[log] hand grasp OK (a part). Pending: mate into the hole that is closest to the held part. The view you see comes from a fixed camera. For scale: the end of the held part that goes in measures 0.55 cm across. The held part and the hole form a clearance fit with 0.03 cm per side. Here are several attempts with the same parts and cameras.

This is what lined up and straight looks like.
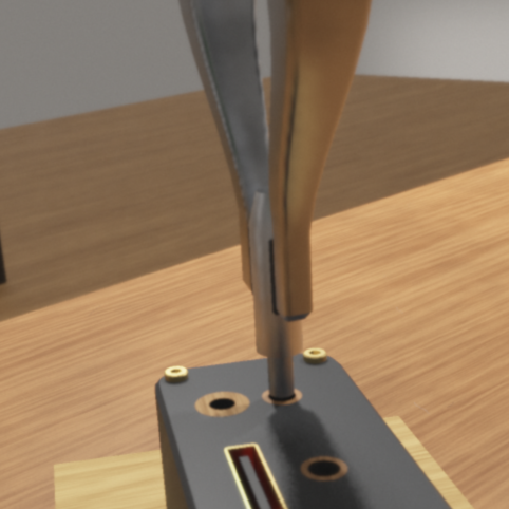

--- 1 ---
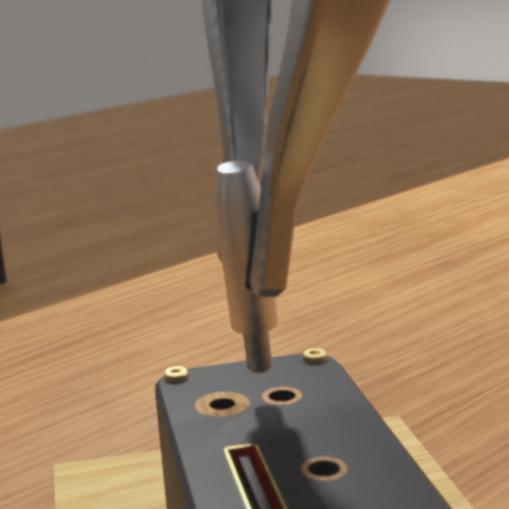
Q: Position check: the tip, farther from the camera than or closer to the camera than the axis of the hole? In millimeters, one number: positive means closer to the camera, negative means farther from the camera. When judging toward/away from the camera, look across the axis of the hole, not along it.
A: -1

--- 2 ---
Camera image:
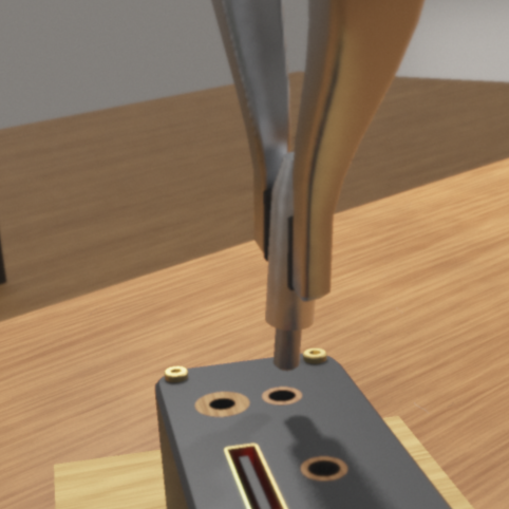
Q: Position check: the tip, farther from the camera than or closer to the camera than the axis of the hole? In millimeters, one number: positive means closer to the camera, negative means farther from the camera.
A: 3

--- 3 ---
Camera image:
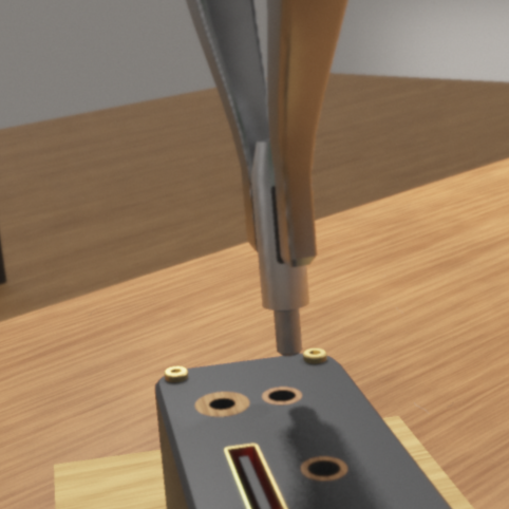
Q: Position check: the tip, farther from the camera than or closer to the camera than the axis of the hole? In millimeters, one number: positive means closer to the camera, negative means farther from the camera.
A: -1
